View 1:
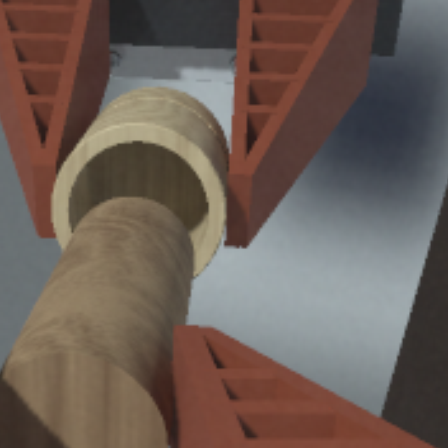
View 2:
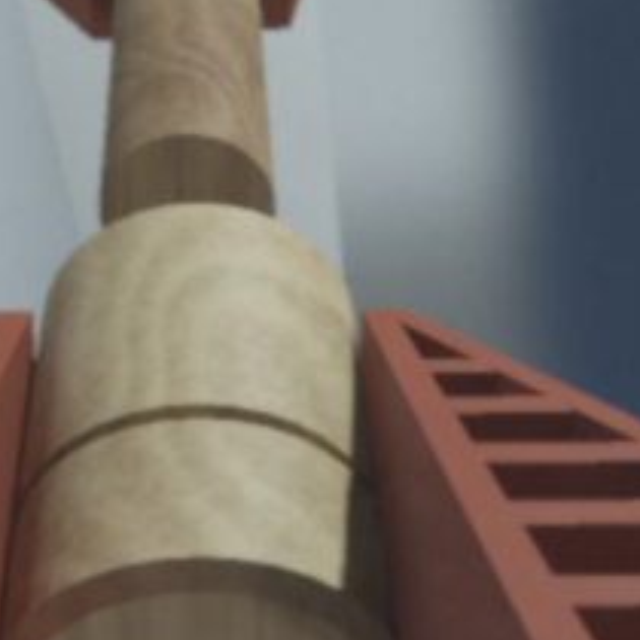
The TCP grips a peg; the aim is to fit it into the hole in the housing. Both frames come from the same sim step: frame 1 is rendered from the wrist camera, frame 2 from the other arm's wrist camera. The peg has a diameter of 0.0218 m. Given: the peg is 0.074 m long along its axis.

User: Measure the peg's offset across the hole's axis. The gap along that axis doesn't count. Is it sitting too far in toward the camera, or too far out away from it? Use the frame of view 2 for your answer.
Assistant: Too far out away from it

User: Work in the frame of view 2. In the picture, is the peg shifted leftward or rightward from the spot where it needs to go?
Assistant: It's shifted leftward.

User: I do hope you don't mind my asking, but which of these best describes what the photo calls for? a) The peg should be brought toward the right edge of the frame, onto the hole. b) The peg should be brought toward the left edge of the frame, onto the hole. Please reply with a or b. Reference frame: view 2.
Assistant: a
